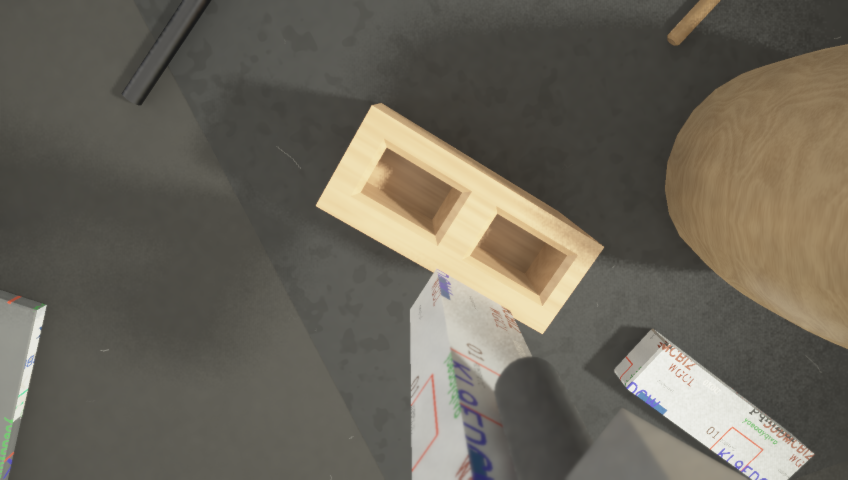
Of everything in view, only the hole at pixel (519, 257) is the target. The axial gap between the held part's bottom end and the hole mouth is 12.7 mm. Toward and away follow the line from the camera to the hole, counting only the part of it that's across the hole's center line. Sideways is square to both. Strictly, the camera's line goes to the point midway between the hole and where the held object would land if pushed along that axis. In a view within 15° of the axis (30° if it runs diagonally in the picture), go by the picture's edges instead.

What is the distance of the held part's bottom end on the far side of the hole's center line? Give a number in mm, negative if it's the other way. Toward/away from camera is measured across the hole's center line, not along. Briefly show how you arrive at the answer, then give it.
Leading end at (460, 308), hole at (519, 257)
Gap along the axis ≈ 12.7 mm
Pushed straight in, it lands at (456, 293)
Its miss has a component of 8.1 px away from the camera
Scale that way ≈ 3.04 px/mm
Offset = 8.1 / 3.04 = 2.7 mm
Final answer: 2.7
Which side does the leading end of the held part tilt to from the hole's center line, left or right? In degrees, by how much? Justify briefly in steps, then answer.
Leading end at (460, 308)
50 mm back along its center line: (484, 406)
If it were straight, that would be at (483, 406)
The difference has a component of 0.9 px right
At about 5.02 px/mm, that's 0.9 / 5.02 = 0.2 mm
Its tail end leans asin(0.2 / 50) = 0° that way
Final answer: 0°
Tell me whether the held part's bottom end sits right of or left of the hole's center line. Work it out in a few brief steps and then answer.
Leading end at (460, 308), hole at (519, 257)
Gap along the axis ≈ 12.7 mm
Pushed straight in, it lands at (456, 293)
Its miss has a component of 72.5 px left
Scale that way ≈ 3.24 px/mm
Offset = 72.5 / 3.24 = 22.4 mm
Final answer: Left
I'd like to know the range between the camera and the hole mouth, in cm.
16.6 cm
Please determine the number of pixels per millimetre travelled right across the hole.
3.3
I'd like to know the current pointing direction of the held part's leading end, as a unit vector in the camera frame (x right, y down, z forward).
[-0.03, -0.26, 0.96]
